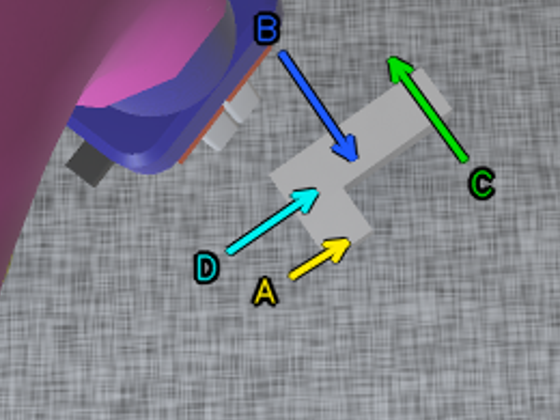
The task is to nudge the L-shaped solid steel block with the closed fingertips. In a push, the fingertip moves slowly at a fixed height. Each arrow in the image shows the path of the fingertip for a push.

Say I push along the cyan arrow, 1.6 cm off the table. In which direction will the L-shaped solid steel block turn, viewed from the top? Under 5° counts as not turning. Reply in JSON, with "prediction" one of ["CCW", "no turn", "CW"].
{"prediction": "no turn"}
